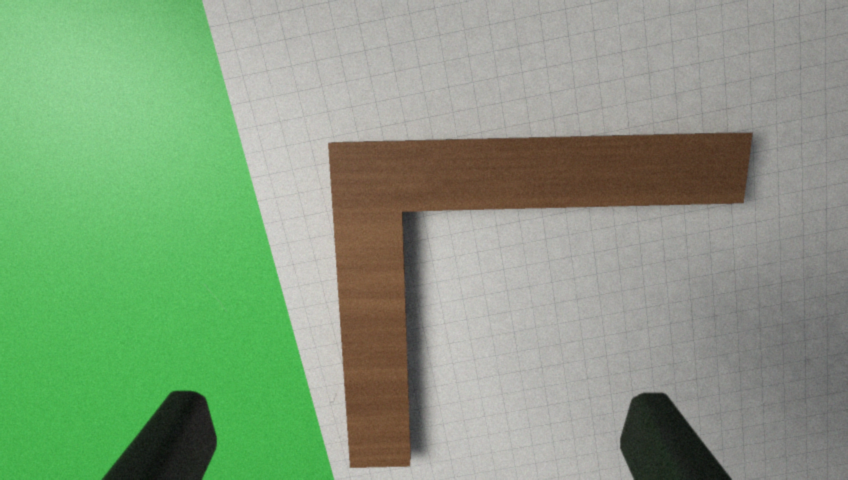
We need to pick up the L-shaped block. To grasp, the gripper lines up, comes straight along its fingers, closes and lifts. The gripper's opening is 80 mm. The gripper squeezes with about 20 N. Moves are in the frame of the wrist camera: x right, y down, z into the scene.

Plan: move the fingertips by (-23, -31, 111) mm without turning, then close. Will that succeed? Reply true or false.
true
